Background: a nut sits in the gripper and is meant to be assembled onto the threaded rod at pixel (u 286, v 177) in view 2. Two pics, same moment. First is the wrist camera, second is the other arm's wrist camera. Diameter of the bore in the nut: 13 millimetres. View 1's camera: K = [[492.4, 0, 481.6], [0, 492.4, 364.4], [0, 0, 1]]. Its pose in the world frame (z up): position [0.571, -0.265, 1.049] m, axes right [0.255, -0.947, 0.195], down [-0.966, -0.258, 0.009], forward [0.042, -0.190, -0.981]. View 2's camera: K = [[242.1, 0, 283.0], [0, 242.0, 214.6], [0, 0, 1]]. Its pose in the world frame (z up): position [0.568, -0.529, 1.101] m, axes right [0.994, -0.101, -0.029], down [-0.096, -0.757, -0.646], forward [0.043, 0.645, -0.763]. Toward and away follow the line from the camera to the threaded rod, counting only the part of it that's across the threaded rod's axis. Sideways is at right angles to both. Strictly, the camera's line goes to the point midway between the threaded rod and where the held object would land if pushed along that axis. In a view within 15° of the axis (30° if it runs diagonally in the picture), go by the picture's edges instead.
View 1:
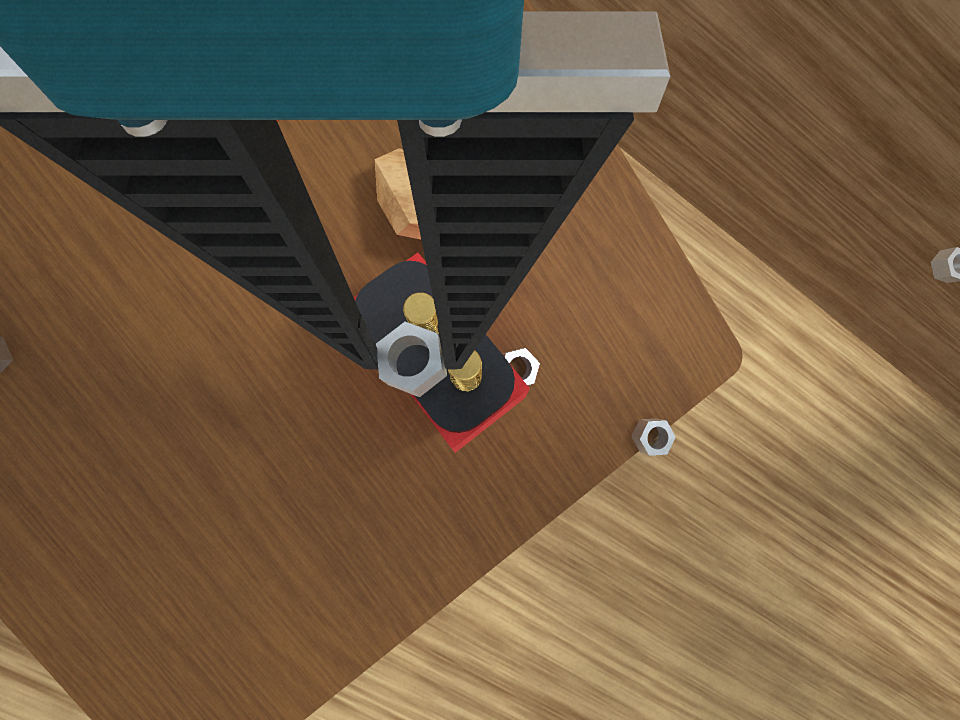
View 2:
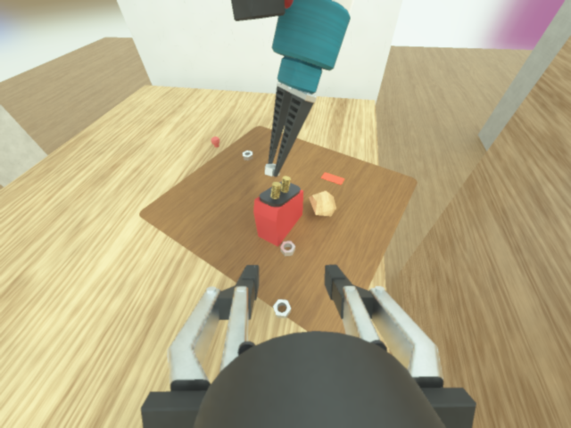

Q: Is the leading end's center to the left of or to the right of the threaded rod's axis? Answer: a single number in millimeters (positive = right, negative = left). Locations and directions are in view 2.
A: -20.3
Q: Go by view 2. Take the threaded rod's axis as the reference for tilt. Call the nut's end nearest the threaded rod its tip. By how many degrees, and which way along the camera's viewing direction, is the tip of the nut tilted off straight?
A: 5° toward the camera
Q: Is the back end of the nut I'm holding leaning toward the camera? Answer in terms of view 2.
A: No.
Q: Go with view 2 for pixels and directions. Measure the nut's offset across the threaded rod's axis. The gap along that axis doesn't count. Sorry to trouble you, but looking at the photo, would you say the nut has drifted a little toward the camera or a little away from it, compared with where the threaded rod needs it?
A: toward
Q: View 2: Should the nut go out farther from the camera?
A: Yes
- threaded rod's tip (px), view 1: x=419, y=307
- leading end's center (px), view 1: x=416, y=364
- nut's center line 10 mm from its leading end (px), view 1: x=408, y=356
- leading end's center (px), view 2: x=272, y=173
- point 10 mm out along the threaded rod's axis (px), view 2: x=287, y=171
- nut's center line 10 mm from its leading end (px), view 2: x=272, y=166
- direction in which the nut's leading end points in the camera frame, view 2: [-0.11, 0.87, 0.49]
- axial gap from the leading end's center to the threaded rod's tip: 7.3 mm
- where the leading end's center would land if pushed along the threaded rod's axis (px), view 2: x=271, y=178
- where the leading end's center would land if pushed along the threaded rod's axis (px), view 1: x=418, y=369
